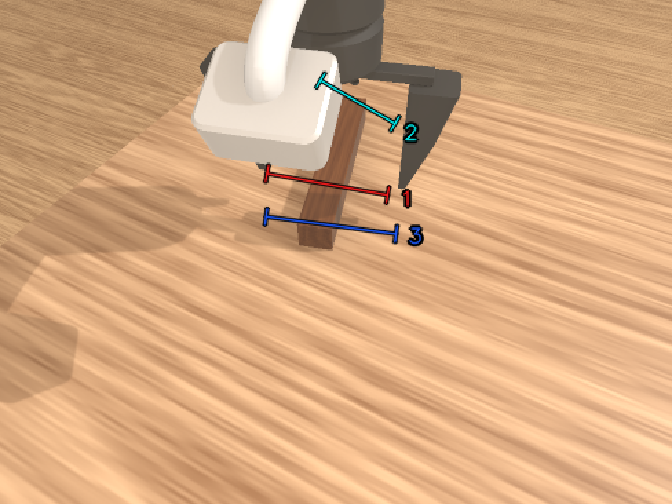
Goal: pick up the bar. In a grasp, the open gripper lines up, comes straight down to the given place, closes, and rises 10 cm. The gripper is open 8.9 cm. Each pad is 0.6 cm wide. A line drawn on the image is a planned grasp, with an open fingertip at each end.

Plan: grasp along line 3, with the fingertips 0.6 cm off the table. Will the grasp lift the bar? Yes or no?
Yes
